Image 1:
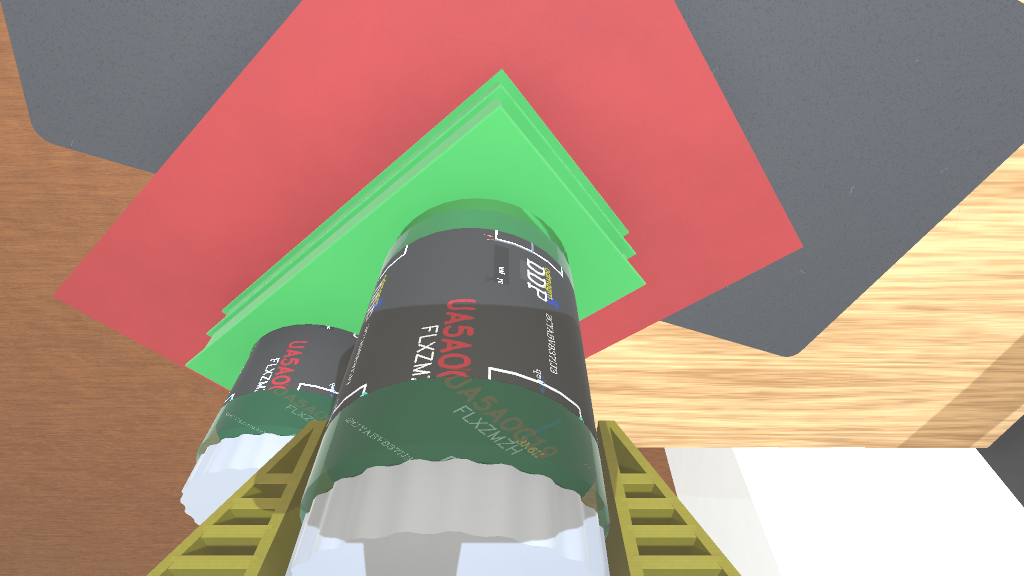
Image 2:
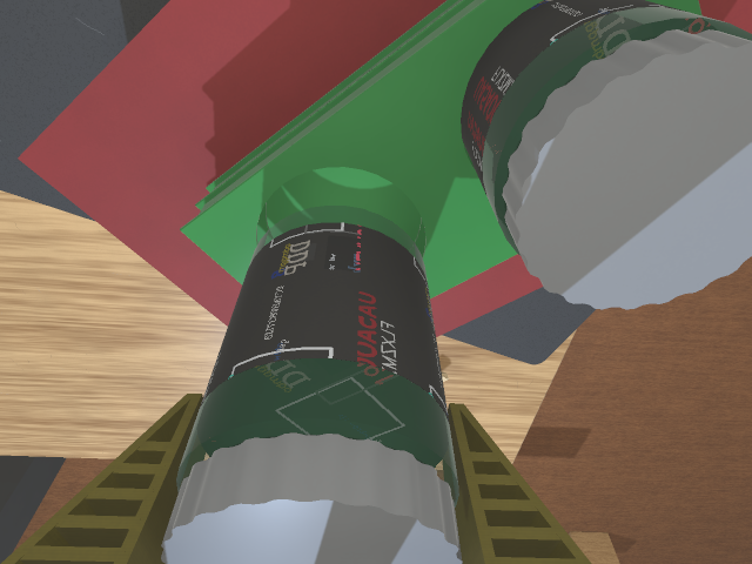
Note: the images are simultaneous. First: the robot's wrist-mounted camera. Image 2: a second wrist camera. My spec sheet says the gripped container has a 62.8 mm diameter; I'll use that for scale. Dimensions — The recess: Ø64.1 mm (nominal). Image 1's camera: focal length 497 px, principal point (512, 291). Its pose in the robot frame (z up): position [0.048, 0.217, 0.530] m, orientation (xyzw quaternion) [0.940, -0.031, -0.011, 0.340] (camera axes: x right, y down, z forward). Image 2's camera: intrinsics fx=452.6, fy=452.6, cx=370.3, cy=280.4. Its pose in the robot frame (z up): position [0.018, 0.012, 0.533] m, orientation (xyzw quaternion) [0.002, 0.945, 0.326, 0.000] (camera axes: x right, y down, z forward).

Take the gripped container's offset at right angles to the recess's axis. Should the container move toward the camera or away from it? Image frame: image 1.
away

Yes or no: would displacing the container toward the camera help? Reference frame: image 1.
No
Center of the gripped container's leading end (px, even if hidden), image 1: (477, 289)
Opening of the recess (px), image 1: (480, 277)
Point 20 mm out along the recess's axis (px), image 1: (477, 315)
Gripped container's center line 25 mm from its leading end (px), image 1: (473, 342)
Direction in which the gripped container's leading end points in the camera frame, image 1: [0.00, -0.63, 0.78]
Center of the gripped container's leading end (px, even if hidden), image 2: (339, 278)
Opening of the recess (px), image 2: (341, 246)
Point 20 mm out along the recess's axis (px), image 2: (338, 278)
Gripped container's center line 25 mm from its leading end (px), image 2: (334, 327)
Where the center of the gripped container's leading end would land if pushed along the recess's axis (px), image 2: (340, 257)
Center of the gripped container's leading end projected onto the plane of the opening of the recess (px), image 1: (479, 265)

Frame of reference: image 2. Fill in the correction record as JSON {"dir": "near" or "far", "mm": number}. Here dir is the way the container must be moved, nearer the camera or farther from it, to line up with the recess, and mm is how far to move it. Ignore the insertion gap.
{"dir": "near", "mm": 5}

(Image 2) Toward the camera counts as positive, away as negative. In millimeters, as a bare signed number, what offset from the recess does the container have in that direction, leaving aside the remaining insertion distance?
-5
